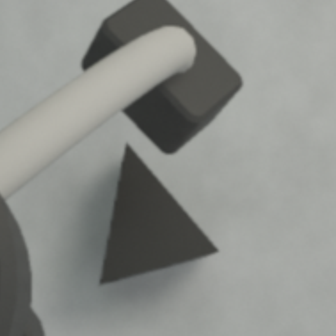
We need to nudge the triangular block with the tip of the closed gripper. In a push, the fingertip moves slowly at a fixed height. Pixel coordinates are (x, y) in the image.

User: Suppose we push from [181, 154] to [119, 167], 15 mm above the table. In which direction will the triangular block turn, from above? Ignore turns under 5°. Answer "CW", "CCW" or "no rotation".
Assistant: CCW
